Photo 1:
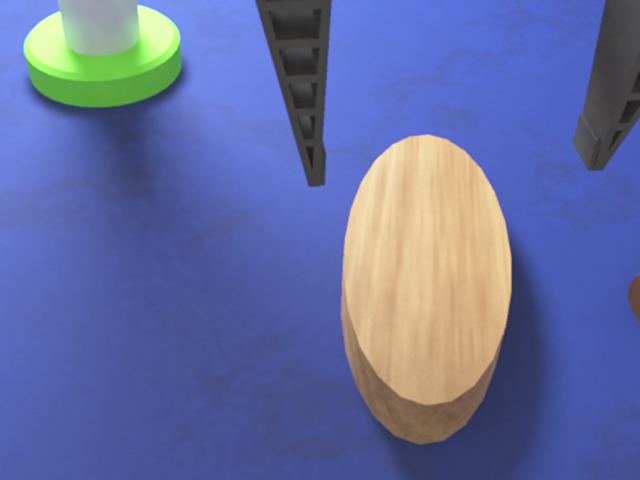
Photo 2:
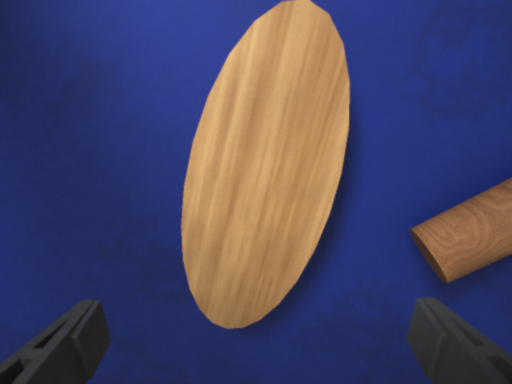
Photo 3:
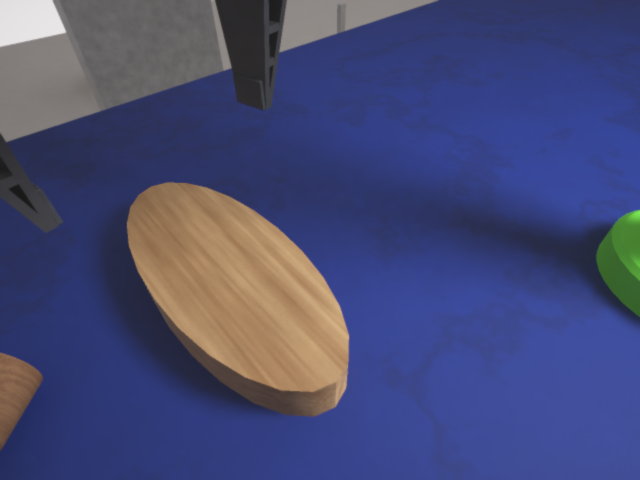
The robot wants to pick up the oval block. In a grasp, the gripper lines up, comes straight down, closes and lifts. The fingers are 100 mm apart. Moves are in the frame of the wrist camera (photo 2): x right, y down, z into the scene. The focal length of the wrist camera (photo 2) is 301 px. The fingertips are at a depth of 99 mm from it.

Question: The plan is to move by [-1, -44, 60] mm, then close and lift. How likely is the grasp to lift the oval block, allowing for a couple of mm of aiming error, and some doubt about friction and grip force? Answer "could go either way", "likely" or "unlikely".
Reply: likely

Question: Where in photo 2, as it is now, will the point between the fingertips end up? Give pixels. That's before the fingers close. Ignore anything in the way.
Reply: [255, 187]

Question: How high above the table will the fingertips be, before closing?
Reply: 10 mm
